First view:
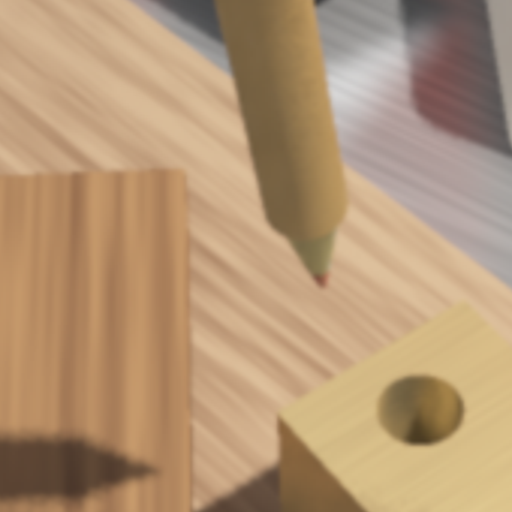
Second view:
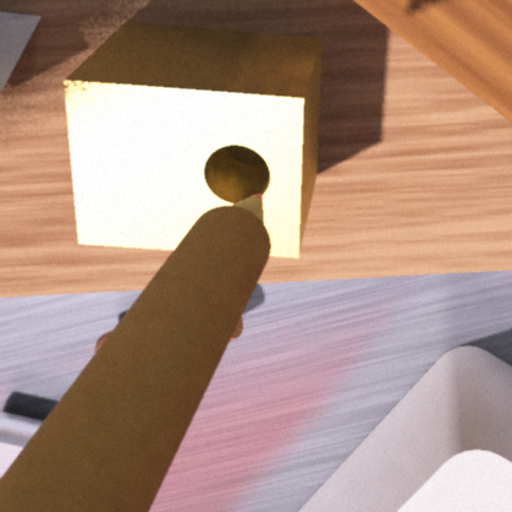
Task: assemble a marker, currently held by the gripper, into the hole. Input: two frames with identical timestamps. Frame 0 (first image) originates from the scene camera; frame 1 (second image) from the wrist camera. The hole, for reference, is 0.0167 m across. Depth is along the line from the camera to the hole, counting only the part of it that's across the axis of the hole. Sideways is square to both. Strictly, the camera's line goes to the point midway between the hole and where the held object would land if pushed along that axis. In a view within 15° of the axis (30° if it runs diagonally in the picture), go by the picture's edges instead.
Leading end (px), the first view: [322, 285]
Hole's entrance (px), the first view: [420, 409]
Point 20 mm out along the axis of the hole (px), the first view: [422, 345]
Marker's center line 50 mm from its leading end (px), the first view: [289, 123]
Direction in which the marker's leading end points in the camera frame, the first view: [0.08, 0.52, 0.85]
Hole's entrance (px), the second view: [237, 174]
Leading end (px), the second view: [259, 196]
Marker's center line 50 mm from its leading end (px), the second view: [194, 302]
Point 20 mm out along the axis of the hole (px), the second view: [221, 213]
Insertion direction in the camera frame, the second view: [-0.03, -0.42, 0.91]
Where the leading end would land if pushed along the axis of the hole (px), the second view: [282, 126]
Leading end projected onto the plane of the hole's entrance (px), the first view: [325, 408]
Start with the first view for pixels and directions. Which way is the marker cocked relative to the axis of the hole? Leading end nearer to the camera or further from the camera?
Further
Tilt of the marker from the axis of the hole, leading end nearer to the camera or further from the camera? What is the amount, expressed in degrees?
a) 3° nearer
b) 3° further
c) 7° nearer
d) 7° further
d
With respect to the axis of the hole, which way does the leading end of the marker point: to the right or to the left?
Right
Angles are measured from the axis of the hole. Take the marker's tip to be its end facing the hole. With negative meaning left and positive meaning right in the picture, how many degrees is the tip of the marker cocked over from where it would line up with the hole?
5°
